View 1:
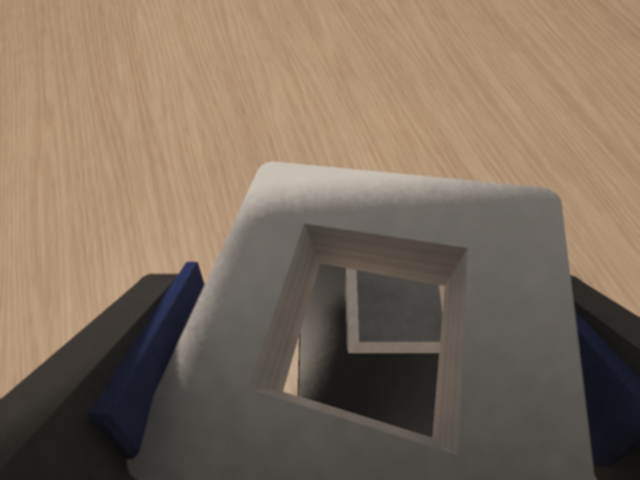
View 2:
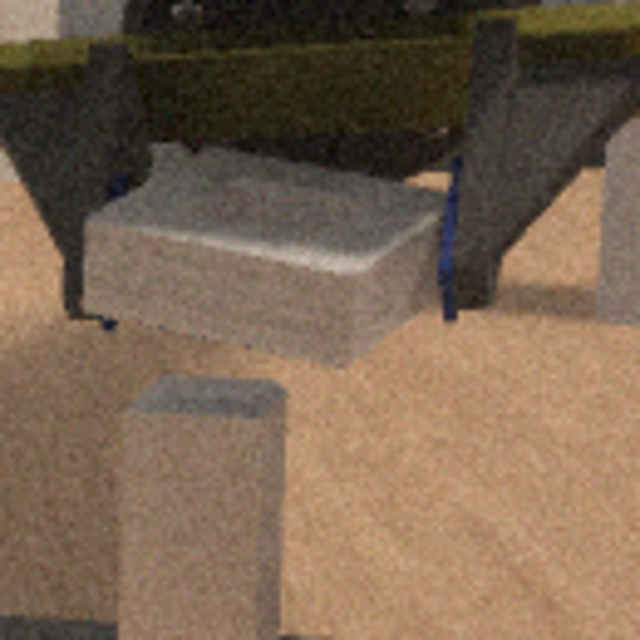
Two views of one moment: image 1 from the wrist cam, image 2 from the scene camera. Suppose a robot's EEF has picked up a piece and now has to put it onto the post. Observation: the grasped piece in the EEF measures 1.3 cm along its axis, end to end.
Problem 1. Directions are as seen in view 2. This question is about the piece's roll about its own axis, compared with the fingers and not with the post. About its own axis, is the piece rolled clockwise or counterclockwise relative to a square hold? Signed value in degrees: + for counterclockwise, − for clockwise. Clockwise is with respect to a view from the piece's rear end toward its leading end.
-15

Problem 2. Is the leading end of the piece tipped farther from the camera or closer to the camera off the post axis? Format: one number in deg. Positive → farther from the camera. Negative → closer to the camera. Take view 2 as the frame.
10

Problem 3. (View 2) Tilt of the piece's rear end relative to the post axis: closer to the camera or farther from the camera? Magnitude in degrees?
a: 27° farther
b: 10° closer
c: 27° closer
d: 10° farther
b

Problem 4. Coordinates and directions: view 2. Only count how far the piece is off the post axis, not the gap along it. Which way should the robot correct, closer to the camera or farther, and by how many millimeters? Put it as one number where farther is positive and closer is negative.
-5.8 mm

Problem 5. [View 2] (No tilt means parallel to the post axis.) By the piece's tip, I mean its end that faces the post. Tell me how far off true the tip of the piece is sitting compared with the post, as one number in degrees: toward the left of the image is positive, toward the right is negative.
3°

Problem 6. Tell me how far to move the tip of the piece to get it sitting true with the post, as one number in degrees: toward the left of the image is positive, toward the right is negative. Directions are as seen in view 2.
-3°

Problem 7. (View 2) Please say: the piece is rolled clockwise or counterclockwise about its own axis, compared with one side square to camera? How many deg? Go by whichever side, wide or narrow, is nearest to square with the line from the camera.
clockwise, 23°

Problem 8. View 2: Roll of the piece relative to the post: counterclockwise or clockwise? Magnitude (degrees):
clockwise, 14°

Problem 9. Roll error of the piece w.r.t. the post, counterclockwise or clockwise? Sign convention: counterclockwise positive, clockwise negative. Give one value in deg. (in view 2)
-14
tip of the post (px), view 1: (398,298)
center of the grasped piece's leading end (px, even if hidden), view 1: (367,336)
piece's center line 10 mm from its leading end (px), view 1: (365,321)
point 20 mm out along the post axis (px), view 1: (424,278)
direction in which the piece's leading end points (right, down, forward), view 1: [0.15, 0.48, 0.87]
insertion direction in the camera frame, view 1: [0.07, 0.33, 0.94]
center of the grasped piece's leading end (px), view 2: (269,297)
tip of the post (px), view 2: (207,387)
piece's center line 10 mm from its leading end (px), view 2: (276,231)
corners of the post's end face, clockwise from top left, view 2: (139,395), (164,374), (273,379), (252,400)
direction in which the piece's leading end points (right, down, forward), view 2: [-0.01, 0.86, 0.51]
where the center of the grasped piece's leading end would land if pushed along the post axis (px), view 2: (266,380)
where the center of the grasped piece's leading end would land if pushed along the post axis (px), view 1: (362,337)

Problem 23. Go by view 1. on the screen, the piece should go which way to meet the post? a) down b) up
b

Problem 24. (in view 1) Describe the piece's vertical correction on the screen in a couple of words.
Move it up
